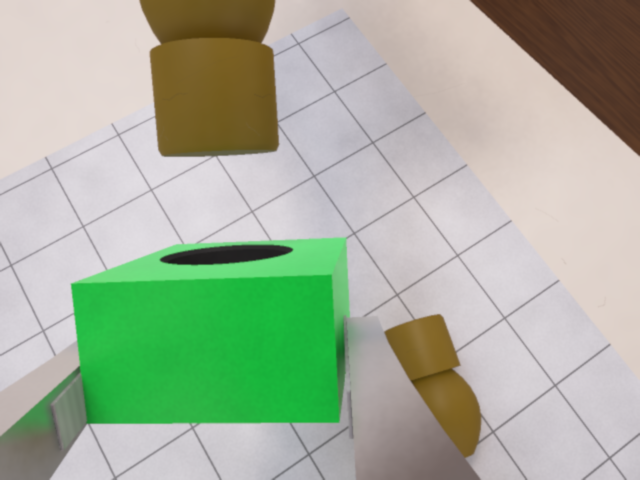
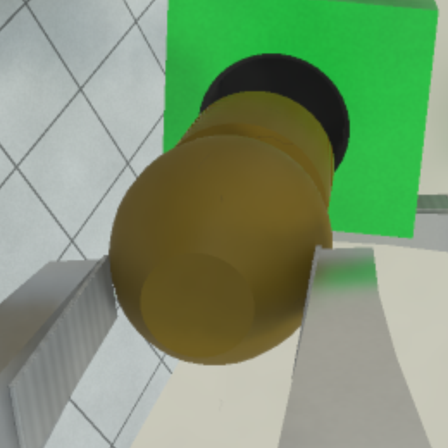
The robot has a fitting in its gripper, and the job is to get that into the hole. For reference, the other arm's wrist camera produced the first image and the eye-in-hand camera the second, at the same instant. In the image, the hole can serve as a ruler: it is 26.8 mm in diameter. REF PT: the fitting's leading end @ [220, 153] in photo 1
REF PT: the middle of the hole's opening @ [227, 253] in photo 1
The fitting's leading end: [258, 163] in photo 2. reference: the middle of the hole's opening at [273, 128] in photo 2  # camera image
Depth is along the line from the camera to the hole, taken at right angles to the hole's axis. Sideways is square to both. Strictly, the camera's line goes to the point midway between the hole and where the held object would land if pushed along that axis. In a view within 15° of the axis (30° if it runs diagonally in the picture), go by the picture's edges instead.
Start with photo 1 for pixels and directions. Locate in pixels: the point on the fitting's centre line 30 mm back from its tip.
[209, 7]

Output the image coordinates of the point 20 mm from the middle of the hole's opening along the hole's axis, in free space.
[220, 161]

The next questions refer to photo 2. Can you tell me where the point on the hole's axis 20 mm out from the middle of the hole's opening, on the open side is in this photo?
[259, 160]

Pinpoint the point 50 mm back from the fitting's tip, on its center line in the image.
[200, 299]

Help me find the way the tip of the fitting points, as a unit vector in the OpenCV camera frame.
[0.04, -0.26, 0.96]

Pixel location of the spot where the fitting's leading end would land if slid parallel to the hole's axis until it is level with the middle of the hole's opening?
[273, 128]

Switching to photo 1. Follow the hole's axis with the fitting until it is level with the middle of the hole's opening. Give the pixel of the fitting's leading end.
[227, 253]

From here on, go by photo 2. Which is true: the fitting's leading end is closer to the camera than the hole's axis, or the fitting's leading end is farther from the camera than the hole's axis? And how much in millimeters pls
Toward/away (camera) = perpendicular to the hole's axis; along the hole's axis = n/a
0 mm
